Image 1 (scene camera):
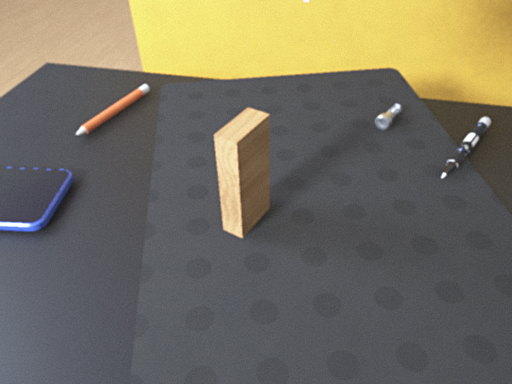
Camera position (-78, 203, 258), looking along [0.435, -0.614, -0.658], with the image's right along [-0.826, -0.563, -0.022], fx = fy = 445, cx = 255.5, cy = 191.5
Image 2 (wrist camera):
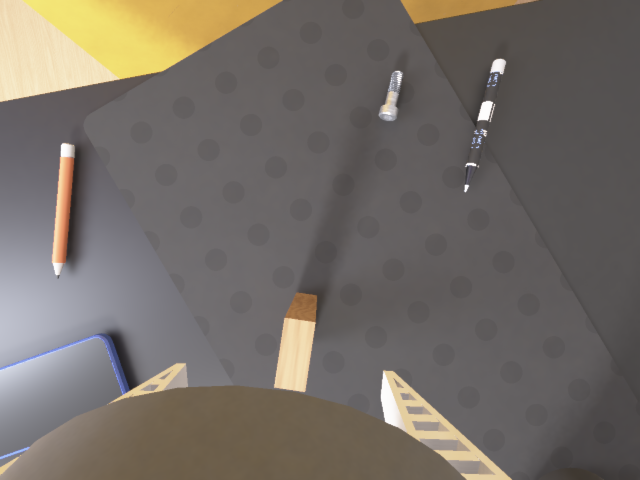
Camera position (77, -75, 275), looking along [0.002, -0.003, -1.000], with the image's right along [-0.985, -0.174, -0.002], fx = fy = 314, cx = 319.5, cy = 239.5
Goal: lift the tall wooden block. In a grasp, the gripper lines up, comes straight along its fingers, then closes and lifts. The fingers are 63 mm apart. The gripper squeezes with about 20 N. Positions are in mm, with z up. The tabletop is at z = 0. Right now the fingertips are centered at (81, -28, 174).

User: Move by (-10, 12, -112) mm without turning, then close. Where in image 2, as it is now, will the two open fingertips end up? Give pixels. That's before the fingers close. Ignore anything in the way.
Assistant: (268, 326) and (360, 329)

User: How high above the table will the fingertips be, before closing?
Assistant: 61 mm

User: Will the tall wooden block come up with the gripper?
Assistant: Yes

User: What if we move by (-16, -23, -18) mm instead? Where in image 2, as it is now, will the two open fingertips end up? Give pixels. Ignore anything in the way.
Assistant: (258, 305) and (423, 310)

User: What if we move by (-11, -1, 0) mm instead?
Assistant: (219, 379) and (415, 386)

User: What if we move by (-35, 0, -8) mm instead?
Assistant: (294, 385) and (476, 391)

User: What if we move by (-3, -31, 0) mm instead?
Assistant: (212, 283) and (407, 290)
